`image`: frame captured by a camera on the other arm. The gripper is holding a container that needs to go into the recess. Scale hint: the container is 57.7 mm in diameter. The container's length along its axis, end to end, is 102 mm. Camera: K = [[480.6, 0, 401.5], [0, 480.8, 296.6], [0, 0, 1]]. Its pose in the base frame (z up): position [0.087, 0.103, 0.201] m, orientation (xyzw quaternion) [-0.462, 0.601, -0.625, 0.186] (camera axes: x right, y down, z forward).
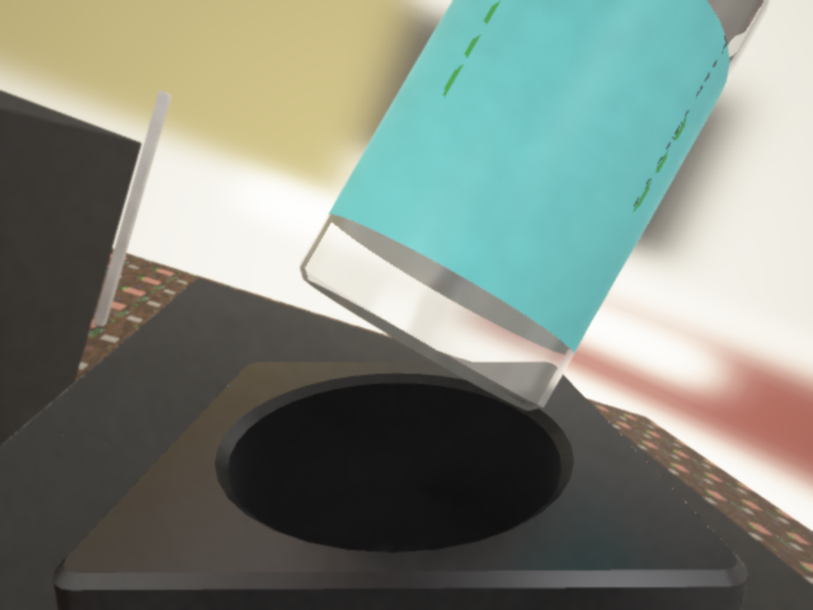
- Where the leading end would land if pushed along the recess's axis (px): (414, 414)
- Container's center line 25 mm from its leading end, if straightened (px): (414, 222)

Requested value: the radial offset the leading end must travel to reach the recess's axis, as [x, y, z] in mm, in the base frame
[-4.9, 7.5, -1.7]
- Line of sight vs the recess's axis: 63.2°
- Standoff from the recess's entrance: 16.4 mm
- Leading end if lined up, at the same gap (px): (394, 353)

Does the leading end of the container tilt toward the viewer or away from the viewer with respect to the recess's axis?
Toward

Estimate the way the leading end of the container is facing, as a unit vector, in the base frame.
[-0.05, 0.23, -0.97]

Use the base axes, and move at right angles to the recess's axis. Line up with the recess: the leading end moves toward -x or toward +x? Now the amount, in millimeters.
-x, 4.9 mm
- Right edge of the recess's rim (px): (553, 432)
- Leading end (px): (414, 341)

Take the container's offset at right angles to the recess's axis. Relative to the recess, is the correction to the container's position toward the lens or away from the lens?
Toward the lens

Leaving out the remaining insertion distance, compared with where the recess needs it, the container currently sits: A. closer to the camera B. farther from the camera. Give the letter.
B
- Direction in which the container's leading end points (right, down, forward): [-0.50, 0.87, -0.02]
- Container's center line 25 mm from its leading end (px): (472, 240)

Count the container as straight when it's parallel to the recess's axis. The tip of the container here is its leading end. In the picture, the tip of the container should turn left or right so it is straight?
right

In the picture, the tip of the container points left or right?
left
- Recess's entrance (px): (395, 432)
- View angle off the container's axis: 87.5°
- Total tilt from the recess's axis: 32.5°
